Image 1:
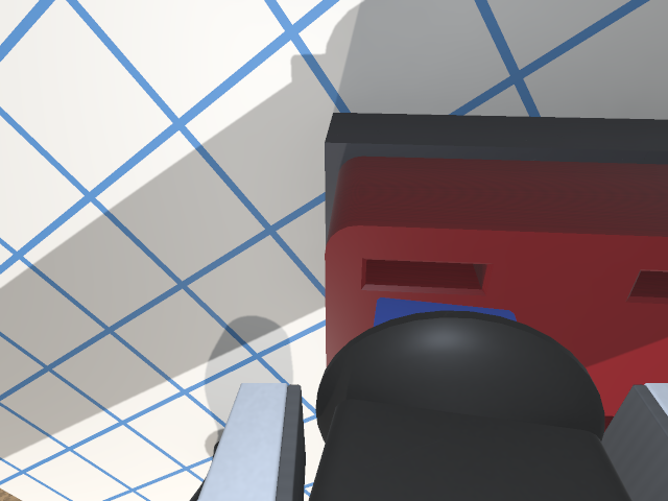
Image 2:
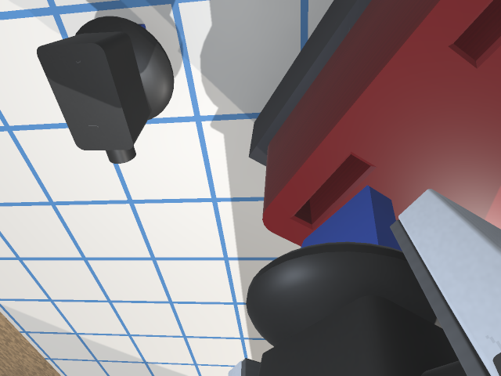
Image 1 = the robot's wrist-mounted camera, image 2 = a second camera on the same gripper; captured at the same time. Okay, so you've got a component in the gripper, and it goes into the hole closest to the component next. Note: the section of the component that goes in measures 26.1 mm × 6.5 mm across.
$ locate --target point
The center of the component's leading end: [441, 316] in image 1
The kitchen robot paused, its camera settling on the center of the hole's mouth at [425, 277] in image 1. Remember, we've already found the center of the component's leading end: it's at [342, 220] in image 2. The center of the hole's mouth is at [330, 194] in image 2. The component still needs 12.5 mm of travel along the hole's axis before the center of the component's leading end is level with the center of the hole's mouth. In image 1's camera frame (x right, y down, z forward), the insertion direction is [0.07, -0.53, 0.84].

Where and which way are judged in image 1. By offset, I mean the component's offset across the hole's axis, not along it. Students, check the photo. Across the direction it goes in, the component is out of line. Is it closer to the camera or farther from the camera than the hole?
Farther

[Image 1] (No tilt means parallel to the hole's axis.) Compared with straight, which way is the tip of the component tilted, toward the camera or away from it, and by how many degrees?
Away from the camera, 4.8°

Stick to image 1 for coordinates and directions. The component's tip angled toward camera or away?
away

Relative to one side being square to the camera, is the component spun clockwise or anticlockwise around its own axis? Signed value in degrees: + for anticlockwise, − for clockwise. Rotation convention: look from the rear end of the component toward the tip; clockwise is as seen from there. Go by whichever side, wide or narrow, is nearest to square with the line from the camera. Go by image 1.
-10.9
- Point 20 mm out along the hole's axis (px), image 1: [436, 339]
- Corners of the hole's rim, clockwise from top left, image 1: [366, 261], [488, 266], [482, 292], [365, 286]
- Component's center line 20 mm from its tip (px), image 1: [448, 391]
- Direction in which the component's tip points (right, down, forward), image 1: [0.16, -0.47, 0.87]
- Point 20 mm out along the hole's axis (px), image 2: [339, 245]
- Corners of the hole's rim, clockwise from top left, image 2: [351, 156], [371, 168], [312, 226], [294, 217]
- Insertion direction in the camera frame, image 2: [0.08, -0.60, 0.79]
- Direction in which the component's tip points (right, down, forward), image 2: [0.18, -0.63, 0.75]
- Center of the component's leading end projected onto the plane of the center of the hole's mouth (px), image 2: [336, 190]
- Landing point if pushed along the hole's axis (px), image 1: [434, 279]

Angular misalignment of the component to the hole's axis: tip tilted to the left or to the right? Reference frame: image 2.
Right
